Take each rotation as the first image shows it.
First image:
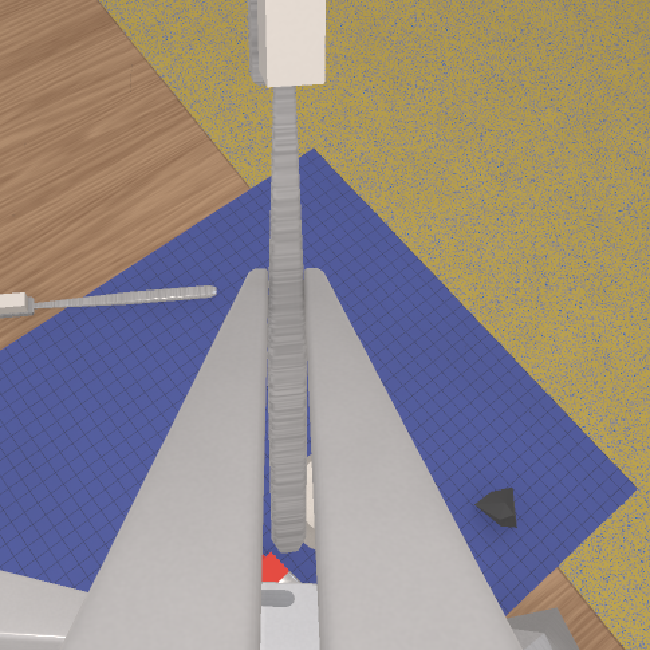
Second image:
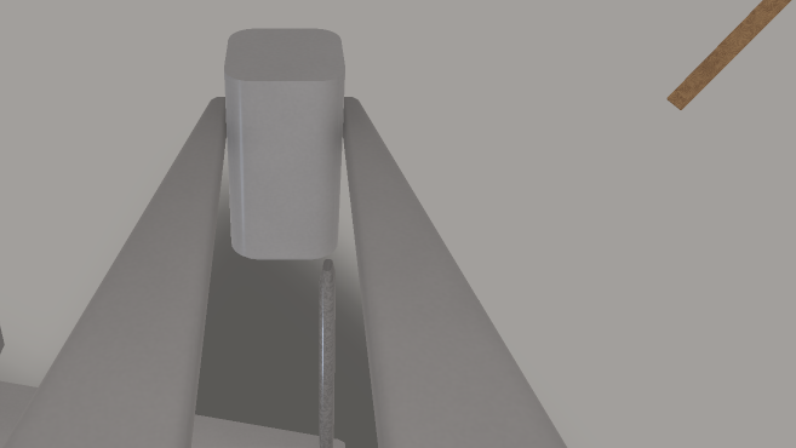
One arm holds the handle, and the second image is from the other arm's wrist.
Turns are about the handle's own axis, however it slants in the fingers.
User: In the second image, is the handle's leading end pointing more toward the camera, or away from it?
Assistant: toward

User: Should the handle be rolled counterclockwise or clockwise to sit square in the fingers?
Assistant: clockwise
